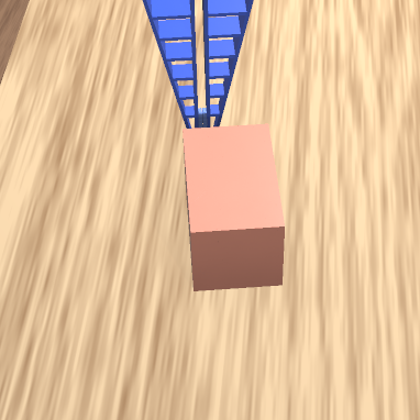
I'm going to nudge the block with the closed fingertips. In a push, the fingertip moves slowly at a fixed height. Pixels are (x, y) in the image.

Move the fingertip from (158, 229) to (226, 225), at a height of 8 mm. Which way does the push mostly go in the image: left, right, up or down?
right

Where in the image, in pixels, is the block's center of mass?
(231, 205)

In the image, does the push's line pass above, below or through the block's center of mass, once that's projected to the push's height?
Through it

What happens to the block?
It slides along with almost no turn.
